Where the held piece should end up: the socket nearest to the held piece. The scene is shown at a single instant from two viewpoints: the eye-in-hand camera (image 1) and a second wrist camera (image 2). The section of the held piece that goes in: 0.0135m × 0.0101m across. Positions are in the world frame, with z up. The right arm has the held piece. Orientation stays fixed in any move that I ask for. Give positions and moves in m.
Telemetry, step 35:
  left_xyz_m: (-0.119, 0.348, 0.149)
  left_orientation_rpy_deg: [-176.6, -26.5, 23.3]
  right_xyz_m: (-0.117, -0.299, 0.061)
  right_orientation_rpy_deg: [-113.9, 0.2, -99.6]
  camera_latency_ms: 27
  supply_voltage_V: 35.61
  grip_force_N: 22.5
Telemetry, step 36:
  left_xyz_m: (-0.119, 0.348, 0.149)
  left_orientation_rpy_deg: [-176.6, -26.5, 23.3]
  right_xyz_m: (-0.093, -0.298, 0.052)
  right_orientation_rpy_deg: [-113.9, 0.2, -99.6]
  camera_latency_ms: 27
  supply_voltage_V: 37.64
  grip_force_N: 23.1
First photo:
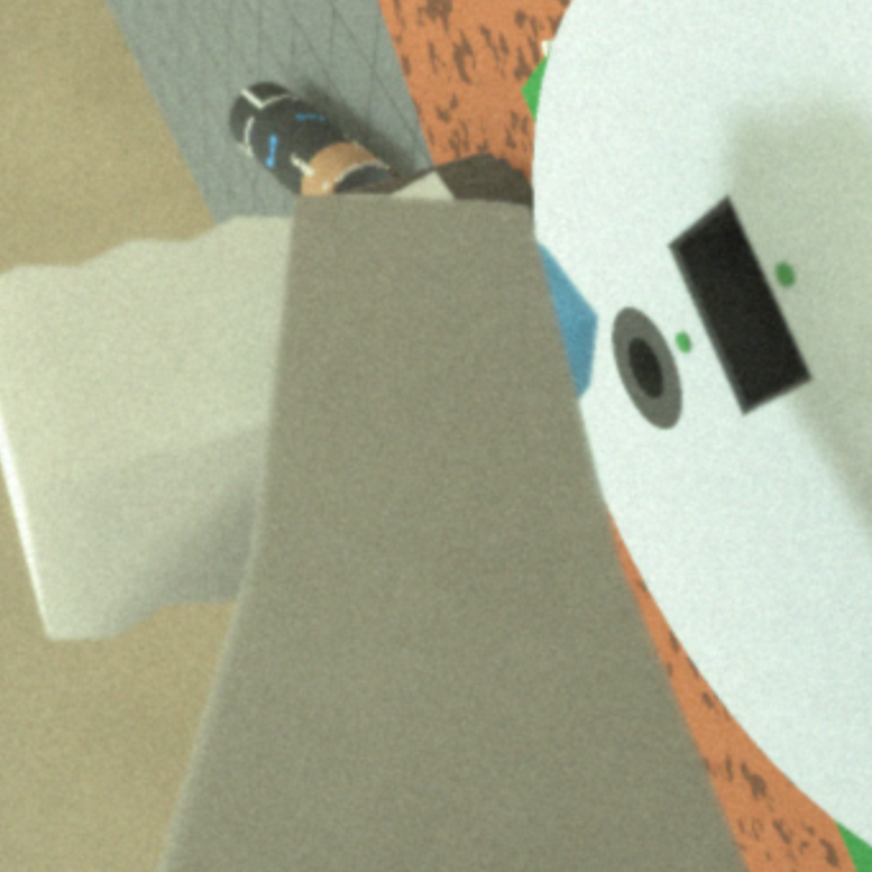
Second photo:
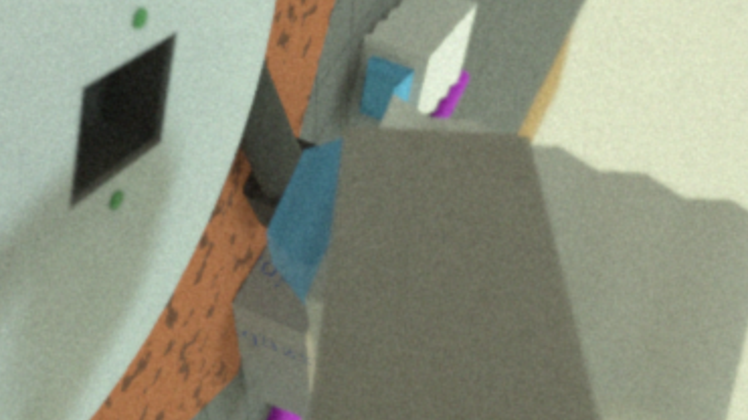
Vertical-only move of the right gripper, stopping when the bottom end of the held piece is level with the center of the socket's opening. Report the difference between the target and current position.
(0.000, 0.000, -0.016)
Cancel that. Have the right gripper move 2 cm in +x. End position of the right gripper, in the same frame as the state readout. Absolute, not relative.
(-0.073, -0.298, 0.052)
